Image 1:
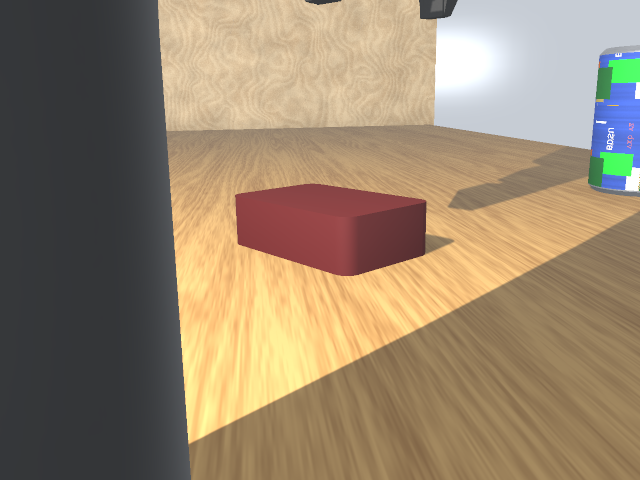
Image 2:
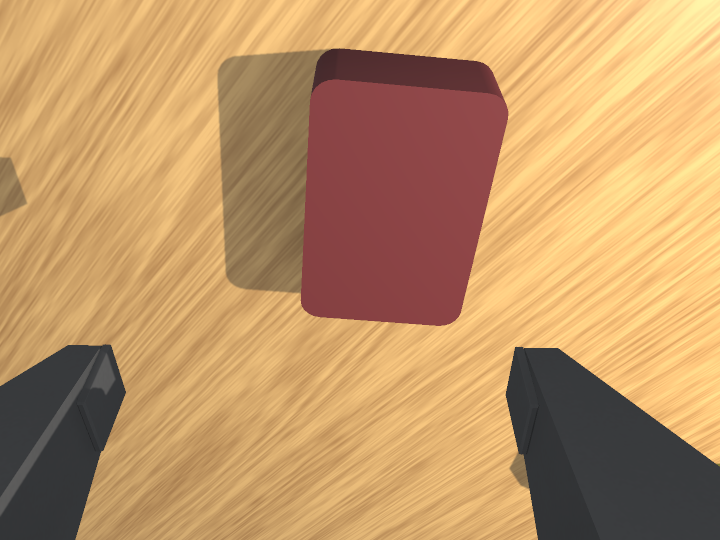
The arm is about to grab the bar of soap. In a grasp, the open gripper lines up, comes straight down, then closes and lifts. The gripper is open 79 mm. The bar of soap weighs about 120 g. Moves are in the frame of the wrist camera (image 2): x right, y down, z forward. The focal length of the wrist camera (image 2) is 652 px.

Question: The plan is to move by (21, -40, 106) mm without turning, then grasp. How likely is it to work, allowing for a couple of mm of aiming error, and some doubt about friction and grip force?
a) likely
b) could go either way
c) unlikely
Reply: a

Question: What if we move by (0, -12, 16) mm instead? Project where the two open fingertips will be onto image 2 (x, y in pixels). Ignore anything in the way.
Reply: (145, 306) and (493, 308)

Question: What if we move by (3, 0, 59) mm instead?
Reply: (202, 337) and (472, 339)

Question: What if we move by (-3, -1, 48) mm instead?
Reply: (173, 336) and (460, 338)

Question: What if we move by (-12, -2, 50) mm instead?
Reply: (143, 334) and (425, 336)
